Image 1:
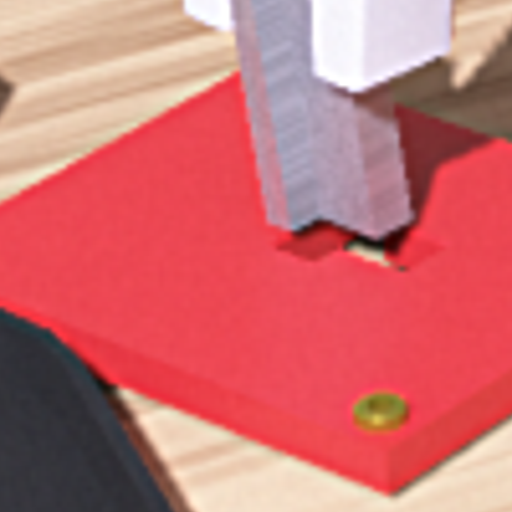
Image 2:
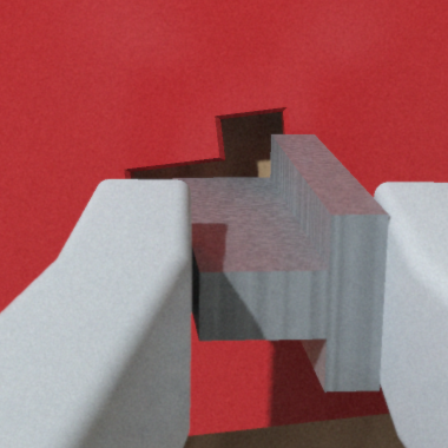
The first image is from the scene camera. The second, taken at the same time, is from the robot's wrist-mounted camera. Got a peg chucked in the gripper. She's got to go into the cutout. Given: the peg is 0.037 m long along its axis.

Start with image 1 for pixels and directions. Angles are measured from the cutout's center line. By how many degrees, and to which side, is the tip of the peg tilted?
6° to the right
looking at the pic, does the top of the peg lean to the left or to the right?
left
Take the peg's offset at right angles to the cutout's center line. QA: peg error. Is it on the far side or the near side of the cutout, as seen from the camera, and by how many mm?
Far side, 2.6 mm
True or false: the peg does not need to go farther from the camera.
True
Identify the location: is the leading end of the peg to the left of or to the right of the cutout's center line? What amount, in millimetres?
left, 2.3 mm
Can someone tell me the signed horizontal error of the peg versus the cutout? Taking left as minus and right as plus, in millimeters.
-2.3 mm
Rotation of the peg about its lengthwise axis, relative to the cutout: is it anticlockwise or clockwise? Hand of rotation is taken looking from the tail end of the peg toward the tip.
clockwise
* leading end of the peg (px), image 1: [353, 212]
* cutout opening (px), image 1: [372, 236]
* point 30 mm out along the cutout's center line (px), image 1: [360, 33]
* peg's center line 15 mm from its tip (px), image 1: [336, 112]
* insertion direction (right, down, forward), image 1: [0.03, 0.92, 0.40]
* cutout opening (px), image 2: [212, 198]
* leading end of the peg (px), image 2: [242, 203]
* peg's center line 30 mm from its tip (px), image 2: [280, 281]
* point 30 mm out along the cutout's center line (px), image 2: [218, 291]
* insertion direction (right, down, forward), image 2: [0.01, -0.32, 0.95]
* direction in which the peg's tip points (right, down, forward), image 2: [-0.07, -0.26, 0.96]
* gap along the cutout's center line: 2.2 mm
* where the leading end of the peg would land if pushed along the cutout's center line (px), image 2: [241, 198]
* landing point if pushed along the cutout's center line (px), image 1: [354, 227]
